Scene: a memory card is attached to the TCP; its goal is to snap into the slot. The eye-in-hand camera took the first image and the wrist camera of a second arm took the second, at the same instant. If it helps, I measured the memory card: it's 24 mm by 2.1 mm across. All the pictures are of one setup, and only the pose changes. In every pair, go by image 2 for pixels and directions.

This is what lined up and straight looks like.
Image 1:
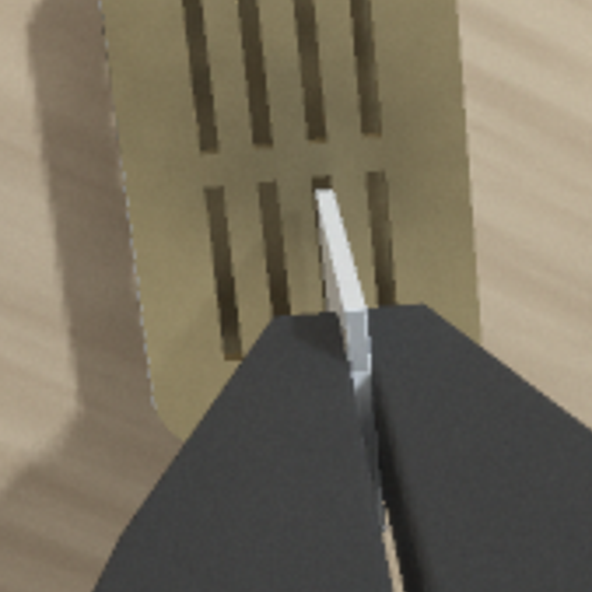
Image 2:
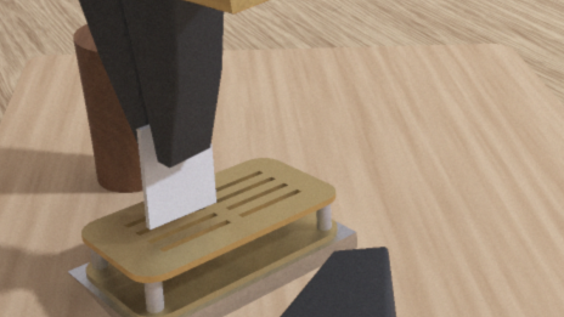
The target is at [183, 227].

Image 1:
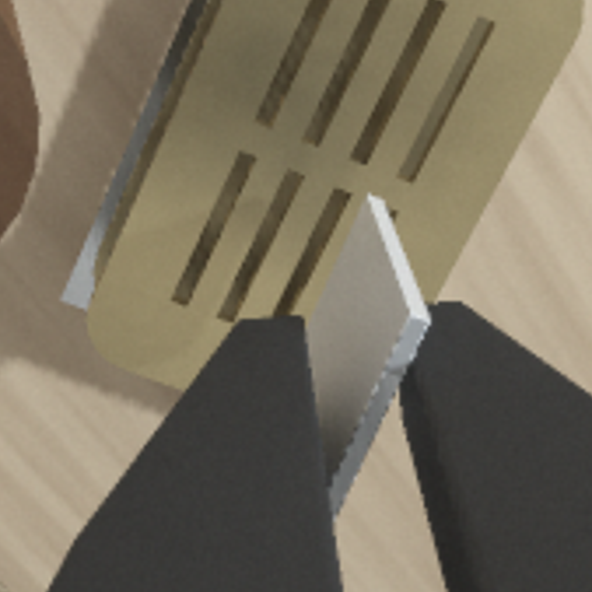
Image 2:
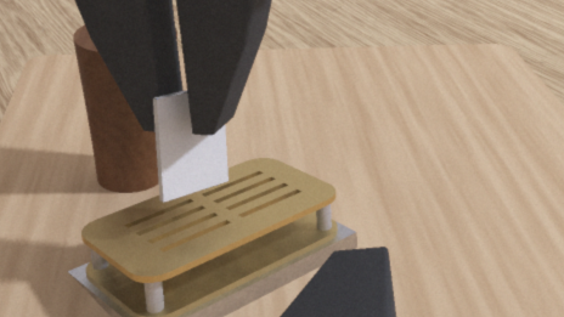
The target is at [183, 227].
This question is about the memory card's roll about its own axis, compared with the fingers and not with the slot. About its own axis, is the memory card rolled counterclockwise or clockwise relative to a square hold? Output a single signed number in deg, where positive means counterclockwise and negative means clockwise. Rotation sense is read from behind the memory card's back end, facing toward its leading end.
-28
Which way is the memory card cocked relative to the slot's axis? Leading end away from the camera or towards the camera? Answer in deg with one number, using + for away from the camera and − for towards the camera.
-6
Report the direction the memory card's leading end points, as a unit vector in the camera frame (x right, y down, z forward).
[0.04, 0.99, 0.12]
